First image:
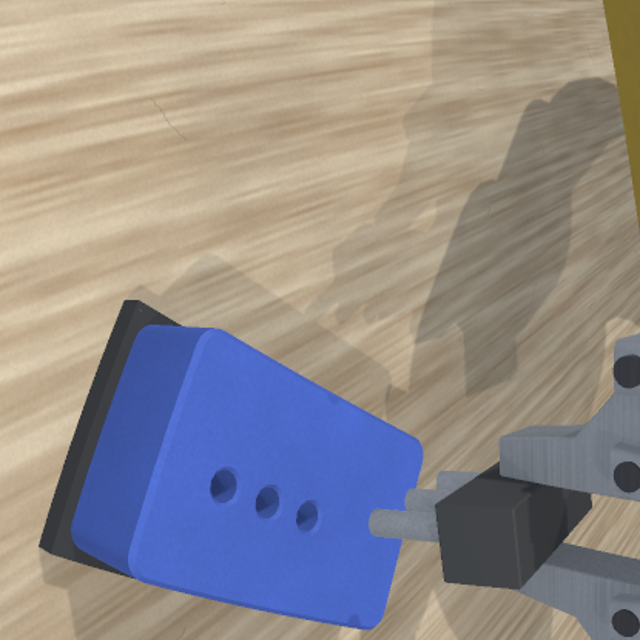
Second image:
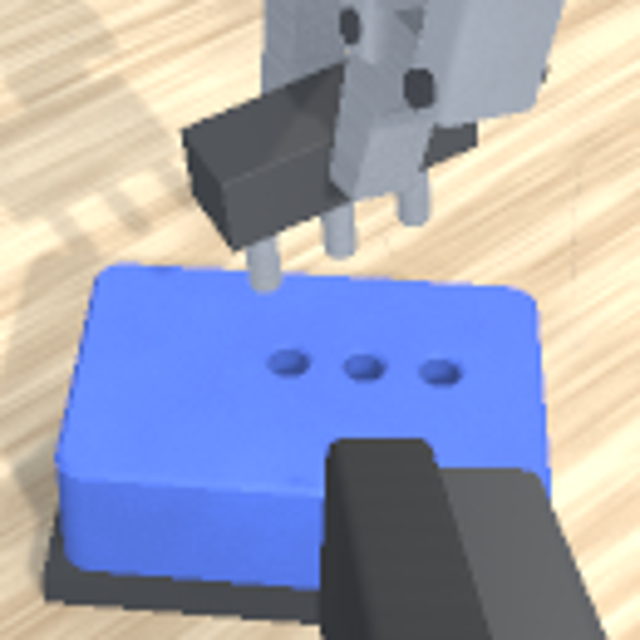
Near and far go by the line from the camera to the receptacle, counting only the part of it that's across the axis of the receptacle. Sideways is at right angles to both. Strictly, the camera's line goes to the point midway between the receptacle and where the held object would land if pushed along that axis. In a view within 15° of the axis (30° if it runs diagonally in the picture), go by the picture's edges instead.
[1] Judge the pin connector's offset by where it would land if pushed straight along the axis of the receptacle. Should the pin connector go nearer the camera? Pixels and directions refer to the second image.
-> No
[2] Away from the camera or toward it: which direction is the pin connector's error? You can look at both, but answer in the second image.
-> Toward the camera.
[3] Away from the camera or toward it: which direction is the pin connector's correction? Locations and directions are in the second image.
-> Away from the camera.
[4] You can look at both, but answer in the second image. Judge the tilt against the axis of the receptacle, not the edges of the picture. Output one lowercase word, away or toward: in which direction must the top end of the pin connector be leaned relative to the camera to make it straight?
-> away
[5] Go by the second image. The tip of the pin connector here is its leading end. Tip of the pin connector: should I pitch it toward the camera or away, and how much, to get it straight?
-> Toward, 7°
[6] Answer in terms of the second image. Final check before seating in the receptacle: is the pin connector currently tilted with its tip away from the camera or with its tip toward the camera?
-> It is tilted with its tip 7° away from the camera.
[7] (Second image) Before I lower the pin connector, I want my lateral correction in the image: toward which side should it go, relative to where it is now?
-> The right.
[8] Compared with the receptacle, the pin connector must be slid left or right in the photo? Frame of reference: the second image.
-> Right
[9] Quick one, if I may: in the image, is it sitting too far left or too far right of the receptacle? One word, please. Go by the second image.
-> left
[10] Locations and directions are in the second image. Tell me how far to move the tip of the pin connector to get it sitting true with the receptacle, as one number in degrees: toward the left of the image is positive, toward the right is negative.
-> 6°
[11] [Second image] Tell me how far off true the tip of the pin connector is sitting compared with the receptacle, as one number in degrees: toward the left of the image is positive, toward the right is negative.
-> -6°
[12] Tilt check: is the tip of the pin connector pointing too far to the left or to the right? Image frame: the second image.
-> right
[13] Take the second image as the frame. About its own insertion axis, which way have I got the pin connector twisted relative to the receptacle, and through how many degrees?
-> Counterclockwise, through 30 degrees.
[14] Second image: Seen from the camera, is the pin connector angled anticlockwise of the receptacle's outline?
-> Yes
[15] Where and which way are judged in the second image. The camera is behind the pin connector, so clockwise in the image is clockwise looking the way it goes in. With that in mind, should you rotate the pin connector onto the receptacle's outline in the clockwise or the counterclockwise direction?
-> Rotate it in the clockwise direction.
